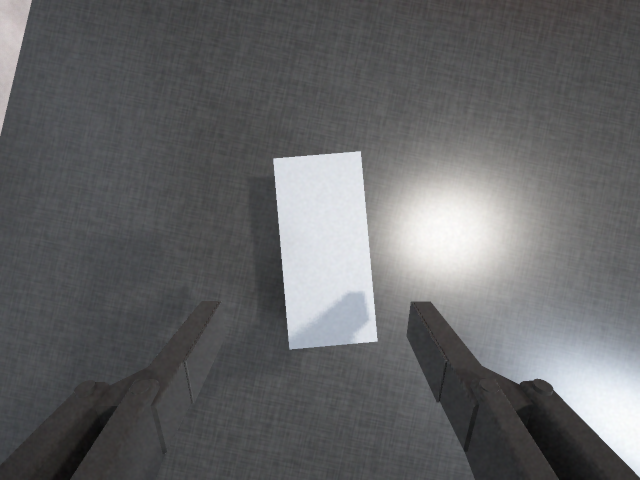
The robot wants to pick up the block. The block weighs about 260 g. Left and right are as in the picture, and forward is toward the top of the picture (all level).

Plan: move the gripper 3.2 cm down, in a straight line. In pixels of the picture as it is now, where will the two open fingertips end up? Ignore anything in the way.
(242, 304) and (390, 304)

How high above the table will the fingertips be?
5.7 cm

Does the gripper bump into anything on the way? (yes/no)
no
